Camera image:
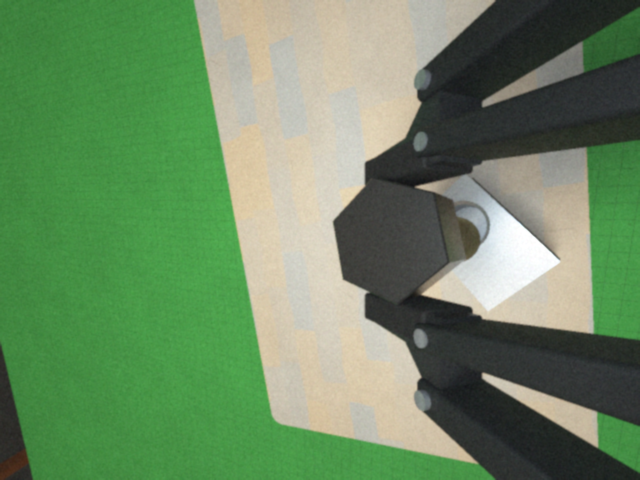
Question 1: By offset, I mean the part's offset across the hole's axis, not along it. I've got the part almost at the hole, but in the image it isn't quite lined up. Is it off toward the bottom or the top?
bottom

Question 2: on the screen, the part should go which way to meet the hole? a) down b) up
b

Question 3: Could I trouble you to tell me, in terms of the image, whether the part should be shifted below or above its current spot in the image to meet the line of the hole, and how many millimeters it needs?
Above, 7.8 mm

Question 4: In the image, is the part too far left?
No
